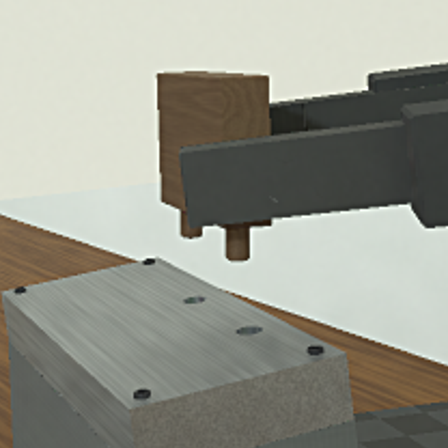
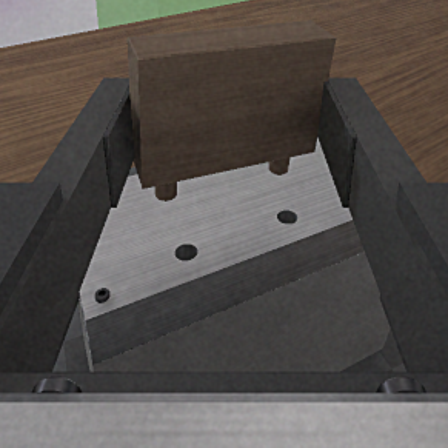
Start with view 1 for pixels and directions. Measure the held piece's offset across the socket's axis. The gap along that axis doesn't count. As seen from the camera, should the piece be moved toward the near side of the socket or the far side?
far

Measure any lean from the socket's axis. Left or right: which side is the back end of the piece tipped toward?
Right

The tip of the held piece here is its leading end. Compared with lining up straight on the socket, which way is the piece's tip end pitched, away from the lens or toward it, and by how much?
Toward the lens, 3°

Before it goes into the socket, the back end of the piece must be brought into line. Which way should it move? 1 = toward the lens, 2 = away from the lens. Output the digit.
1
